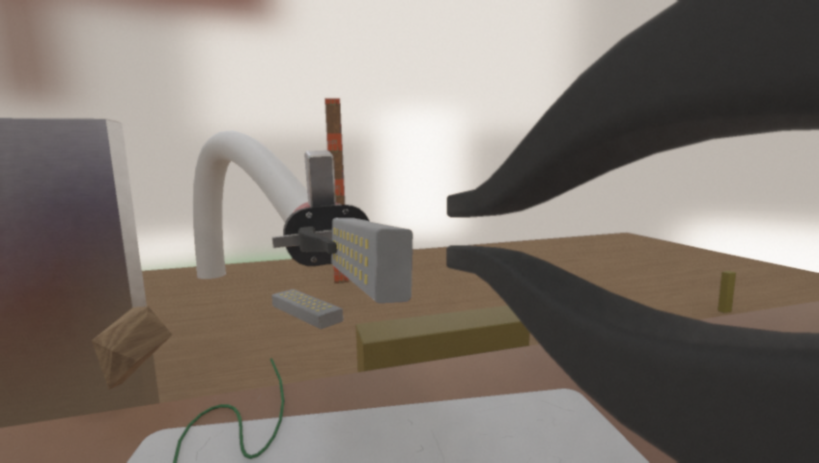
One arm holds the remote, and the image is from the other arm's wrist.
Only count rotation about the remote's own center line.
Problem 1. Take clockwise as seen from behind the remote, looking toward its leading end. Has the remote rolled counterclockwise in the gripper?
Yes
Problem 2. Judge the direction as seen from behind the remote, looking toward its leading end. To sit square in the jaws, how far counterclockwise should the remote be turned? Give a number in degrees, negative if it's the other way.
-7.2
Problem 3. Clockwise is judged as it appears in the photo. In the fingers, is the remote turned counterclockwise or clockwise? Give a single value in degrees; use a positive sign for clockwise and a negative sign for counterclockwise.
7.2
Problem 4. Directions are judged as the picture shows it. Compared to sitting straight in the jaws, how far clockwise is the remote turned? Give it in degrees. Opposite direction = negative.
7.2
